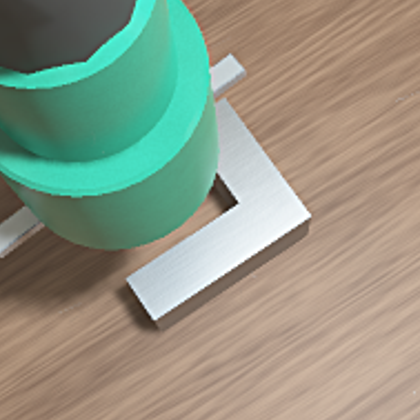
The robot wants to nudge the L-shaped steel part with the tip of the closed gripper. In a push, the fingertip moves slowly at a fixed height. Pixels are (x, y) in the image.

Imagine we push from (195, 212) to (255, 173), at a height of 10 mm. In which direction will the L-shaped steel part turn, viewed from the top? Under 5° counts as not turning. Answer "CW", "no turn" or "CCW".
CW
